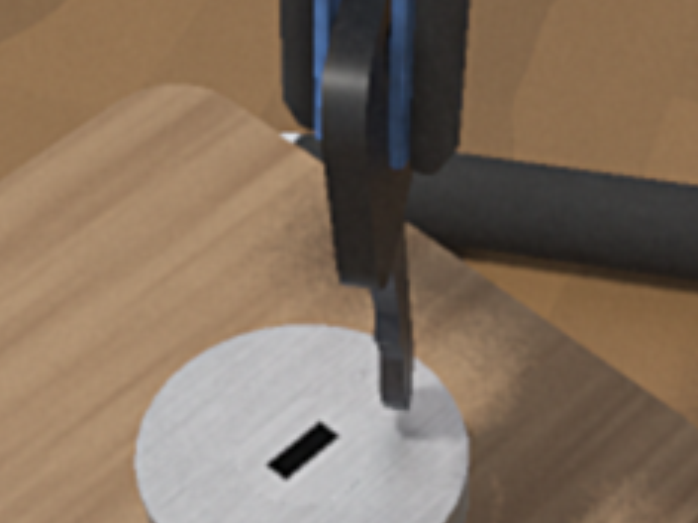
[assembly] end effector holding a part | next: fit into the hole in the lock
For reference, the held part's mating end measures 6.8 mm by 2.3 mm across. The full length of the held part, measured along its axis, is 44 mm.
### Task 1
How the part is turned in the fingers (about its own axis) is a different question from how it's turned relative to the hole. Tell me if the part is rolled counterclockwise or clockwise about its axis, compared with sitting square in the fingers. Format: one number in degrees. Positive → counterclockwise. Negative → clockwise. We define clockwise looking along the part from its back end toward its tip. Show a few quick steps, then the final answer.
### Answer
Across its tip, its midline runs from (386, 400) to (410, 402)
Square in the fingers, that would run from (388, 397) to (409, 405)
So it's rolled about 17° counterclockwise
Answer: 17
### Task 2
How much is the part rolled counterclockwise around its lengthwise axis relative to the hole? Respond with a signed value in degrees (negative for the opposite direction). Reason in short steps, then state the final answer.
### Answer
Across its tip, its midline runs from (386, 400) to (410, 402)
Matched to the hole, that would run from (390, 395) to (407, 407)
So it's rolled about 34° counterclockwise
Answer: 34
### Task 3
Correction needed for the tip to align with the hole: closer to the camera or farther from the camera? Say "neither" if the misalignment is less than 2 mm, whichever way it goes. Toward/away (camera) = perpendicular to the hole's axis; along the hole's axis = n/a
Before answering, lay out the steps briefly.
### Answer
Tip at (398, 401), hole at (303, 450)
Gap along the axis ≈ 2.4 mm
Pushed straight in, it lands at (399, 417)
Its miss has a component of 26.8 px farther from the camera
Scale that way ≈ 8.23 px/mm
Offset = 26.8 / 8.23 = 3.3 mm
Answer: Closer
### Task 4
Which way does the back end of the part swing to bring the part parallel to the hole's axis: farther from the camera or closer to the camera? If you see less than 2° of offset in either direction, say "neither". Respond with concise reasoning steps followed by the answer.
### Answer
Tip at (398, 401)
30 mm back along its center line: (376, 149)
If it were straight, that would be at (387, 154)
The difference has a component of 5.0 px farther from the camera
At about 8.96 px/mm, that's 5.0 / 8.96 = 0.6 mm
Its back end leans asin(0.6 / 30) = 1° that way, so its tip points closer to the camera
Answer: neither
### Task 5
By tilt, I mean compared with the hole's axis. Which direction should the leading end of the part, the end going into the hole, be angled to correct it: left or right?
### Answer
left
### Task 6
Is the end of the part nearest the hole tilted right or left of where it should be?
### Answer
right
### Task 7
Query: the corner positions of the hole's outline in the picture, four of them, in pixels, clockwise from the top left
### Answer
(264, 465), (319, 420), (341, 436), (286, 481)
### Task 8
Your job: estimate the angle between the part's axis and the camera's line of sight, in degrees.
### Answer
41
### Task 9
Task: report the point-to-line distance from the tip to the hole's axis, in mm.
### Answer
10.0
